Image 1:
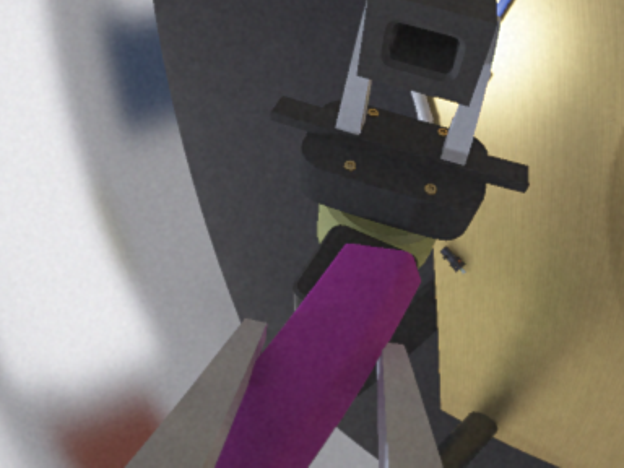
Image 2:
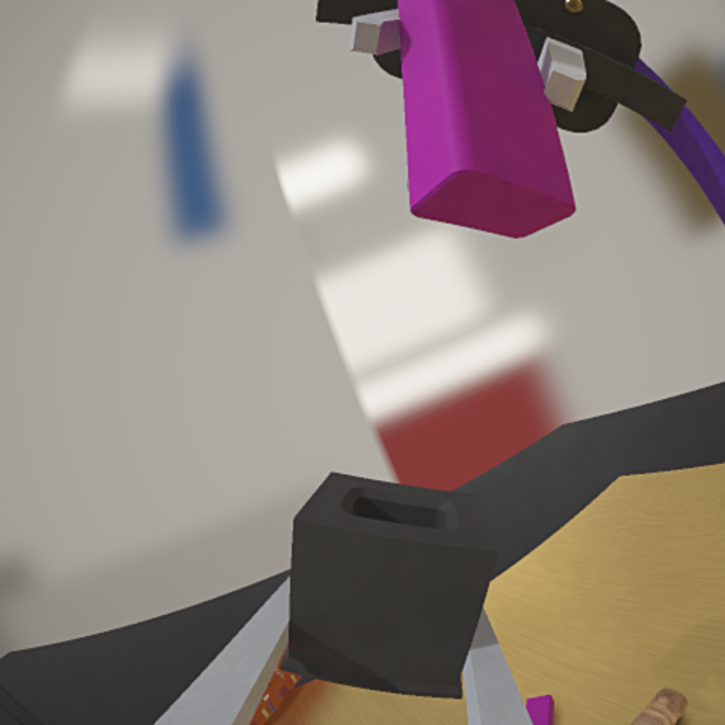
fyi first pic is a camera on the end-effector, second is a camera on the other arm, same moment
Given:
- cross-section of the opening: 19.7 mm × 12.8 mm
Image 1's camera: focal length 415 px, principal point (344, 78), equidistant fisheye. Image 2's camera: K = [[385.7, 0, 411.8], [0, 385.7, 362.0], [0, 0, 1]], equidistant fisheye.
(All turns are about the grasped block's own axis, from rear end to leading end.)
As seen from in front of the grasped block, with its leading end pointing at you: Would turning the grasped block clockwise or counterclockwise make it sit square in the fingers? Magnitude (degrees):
Counterclockwise, 27.7°

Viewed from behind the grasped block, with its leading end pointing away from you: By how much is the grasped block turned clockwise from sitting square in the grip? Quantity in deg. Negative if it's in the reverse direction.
-27.7
